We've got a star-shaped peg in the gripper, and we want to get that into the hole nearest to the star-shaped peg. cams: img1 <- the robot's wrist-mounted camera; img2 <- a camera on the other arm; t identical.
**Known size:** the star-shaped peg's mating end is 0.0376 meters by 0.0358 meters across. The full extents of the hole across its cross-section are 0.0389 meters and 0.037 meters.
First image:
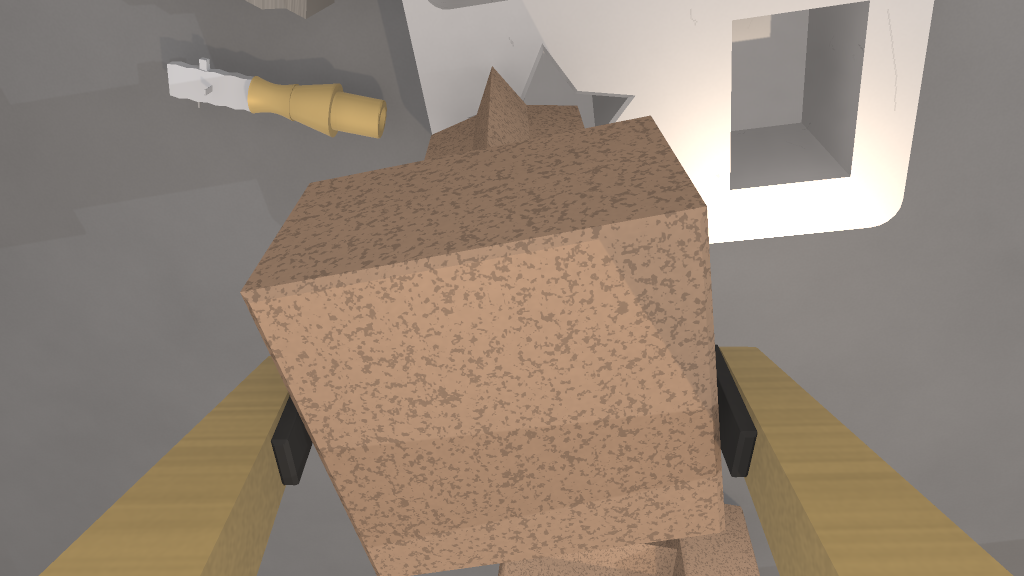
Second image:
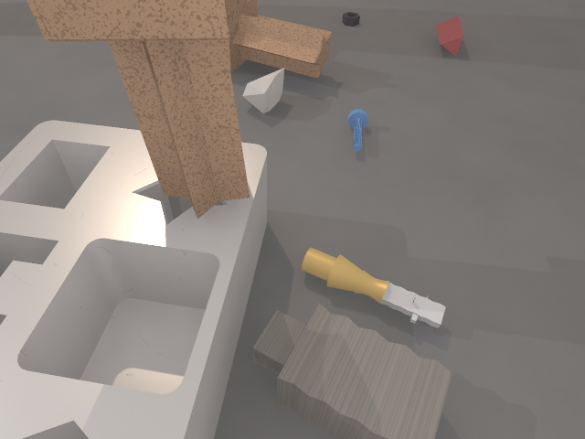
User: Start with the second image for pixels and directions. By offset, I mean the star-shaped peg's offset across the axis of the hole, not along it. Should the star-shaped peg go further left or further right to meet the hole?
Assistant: left

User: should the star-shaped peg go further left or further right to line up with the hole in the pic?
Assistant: further left

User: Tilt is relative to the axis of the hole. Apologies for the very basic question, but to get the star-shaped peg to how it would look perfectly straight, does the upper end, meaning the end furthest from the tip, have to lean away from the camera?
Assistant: No

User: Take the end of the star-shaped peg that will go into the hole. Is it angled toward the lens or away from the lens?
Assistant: Toward the lens

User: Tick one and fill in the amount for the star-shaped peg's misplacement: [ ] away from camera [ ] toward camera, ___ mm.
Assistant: Toward camera, 4.5 mm

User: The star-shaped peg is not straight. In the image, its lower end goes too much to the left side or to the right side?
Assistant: right

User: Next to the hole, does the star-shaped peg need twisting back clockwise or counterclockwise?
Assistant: clockwise
